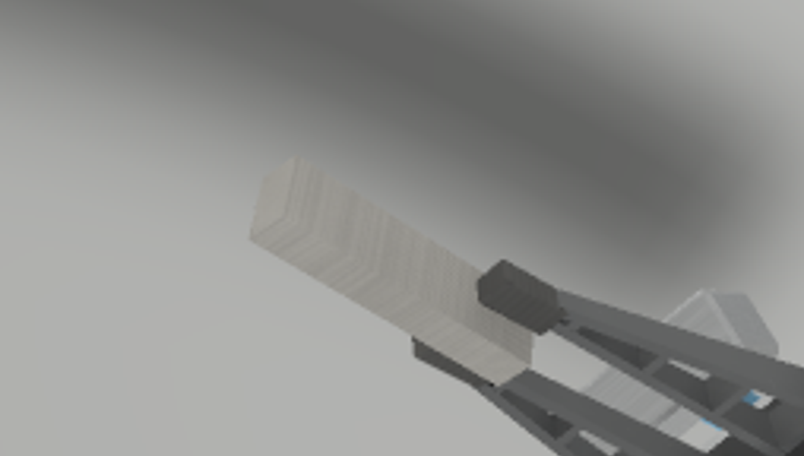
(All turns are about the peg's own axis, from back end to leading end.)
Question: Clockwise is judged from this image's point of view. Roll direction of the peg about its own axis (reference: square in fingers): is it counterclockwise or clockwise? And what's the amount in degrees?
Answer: 11° clockwise
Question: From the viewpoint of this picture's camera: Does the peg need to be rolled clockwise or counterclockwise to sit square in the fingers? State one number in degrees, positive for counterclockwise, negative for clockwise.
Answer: +11
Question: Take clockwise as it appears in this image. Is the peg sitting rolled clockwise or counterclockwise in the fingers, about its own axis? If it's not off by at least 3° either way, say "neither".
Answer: Clockwise
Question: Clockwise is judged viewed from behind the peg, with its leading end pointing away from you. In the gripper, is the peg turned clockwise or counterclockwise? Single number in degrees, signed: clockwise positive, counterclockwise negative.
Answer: -11
